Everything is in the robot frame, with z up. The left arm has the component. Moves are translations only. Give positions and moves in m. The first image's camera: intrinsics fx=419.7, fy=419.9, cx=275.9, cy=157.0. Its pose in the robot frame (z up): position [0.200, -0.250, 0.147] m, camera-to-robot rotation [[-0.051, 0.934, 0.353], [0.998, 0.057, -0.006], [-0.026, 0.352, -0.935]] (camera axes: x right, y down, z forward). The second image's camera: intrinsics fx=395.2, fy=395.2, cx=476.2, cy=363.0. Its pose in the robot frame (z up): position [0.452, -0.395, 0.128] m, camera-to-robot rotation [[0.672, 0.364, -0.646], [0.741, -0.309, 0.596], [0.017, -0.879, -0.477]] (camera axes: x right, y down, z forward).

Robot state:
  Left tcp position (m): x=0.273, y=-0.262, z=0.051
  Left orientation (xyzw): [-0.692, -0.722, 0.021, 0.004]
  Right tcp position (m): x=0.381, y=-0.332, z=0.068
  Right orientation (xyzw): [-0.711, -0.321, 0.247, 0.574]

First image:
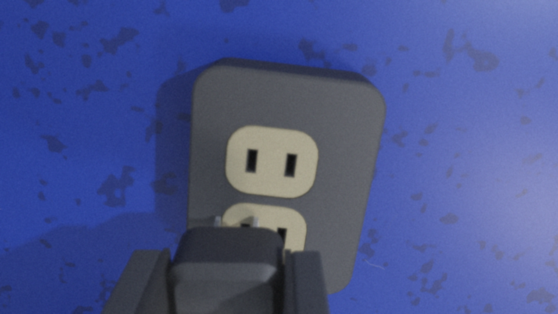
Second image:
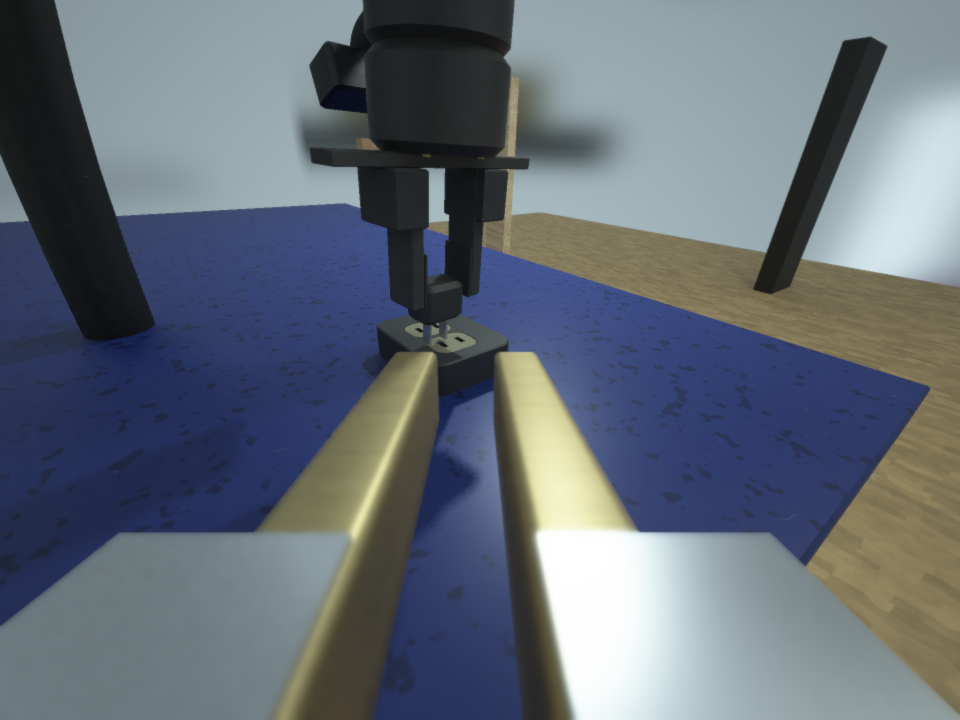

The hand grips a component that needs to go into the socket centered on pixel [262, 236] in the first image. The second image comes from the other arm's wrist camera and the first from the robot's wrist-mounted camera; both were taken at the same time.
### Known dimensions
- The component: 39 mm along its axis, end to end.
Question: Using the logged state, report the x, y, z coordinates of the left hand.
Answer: x=0.273, y=-0.262, z=0.051
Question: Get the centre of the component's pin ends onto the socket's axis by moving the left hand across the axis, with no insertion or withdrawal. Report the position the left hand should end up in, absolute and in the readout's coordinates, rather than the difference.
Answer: x=0.278, y=-0.253, z=0.051
